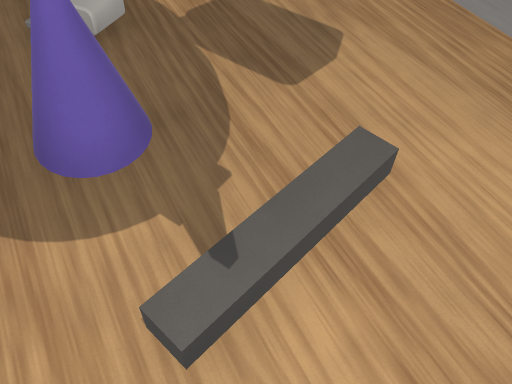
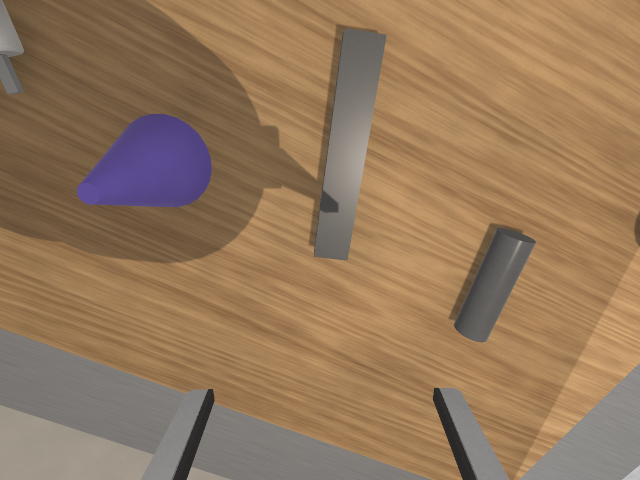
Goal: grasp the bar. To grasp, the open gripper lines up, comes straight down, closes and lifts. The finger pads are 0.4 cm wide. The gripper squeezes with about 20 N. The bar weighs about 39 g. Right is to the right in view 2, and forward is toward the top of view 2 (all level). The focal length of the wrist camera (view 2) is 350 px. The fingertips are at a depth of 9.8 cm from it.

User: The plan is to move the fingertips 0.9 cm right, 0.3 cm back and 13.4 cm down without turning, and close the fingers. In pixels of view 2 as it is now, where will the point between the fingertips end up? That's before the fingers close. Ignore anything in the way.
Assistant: [336, 233]

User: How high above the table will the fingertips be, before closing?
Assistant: 0.8 cm

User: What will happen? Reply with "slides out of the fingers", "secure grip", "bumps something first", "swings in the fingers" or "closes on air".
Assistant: secure grip

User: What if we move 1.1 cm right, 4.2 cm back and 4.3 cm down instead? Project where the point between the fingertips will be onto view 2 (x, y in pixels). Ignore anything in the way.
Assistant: [348, 389]

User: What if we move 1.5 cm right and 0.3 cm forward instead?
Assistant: [377, 384]

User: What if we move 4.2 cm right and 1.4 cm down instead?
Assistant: [455, 358]

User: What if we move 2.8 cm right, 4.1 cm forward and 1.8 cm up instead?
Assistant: [476, 300]
